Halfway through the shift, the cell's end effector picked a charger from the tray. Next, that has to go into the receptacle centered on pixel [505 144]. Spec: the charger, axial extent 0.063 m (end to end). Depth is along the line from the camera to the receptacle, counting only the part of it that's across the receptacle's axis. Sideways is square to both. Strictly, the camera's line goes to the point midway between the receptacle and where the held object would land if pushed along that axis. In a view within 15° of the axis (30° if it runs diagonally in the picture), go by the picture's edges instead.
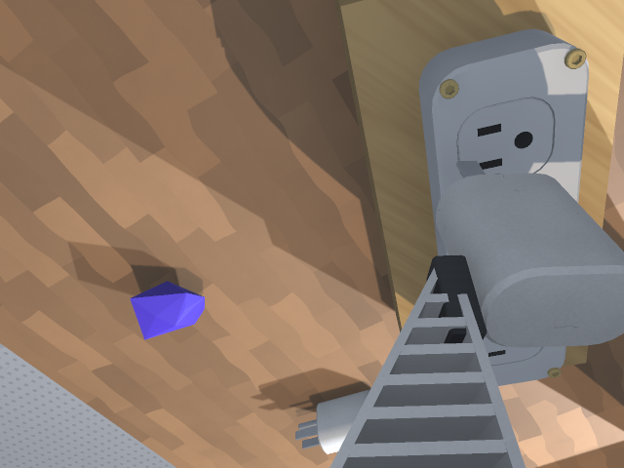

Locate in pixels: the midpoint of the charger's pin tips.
(478, 179)

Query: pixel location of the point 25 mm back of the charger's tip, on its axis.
(504, 219)

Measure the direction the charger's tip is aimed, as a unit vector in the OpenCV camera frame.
[-0.02, -0.56, 0.83]

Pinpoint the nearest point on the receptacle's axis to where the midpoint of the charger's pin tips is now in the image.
(514, 153)

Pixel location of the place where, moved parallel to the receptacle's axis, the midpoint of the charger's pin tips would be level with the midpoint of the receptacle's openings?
(471, 169)

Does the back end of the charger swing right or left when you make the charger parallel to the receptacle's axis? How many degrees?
0.0°

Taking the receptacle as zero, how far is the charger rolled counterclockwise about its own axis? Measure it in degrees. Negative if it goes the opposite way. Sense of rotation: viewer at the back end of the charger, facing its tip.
-12.2

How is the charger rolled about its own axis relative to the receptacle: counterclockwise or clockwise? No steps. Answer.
Clockwise
